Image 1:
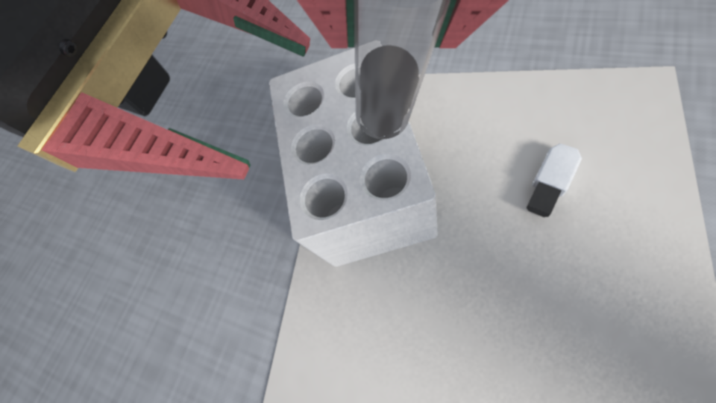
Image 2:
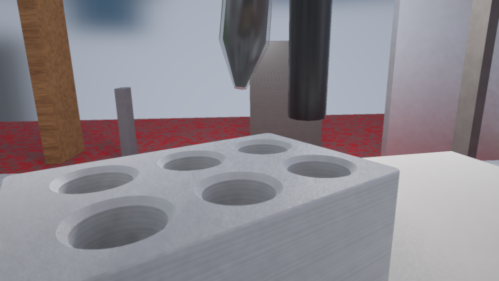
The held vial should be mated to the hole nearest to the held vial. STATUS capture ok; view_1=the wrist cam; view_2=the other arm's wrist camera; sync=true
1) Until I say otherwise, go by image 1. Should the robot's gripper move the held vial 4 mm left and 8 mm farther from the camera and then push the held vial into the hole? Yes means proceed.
No. That move goes the wrong way. Tilt the held vial's rear end 10 deg left and 14 deg farther from the camera, pivoting on its tip. Move the held vial 4 mm left and 8 mm closer to the camera. Then guide it straight in.
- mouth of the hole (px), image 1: (385, 176)
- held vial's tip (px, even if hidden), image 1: (379, 133)
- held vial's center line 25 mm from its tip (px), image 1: (383, 105)
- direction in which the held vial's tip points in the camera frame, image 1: [0.00, 0.20, 0.98]
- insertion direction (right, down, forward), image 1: [0.23, 0.37, 0.90]
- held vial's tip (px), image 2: (240, 88)
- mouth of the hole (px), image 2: (262, 146)
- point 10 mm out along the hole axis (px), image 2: (262, 123)
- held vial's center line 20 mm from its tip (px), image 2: (244, 40)
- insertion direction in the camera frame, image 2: [0.01, 0.97, 0.24]
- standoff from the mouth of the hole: 25 mm
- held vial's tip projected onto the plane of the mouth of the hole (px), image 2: (241, 147)
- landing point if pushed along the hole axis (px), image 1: (388, 160)
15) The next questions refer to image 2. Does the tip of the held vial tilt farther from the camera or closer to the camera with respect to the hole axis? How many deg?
16 deg closer
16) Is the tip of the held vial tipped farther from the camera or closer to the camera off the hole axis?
closer
